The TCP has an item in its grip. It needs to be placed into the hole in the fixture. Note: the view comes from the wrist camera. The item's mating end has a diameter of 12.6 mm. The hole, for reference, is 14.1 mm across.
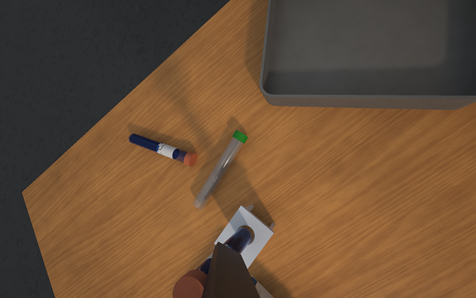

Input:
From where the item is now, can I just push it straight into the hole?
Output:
Yes. It's lined up and straight, so slide it straight in.
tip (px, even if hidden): (244, 235)
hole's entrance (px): (245, 234)
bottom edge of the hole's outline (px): (245, 244)
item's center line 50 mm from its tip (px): (222, 259)
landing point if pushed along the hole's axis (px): (245, 234)
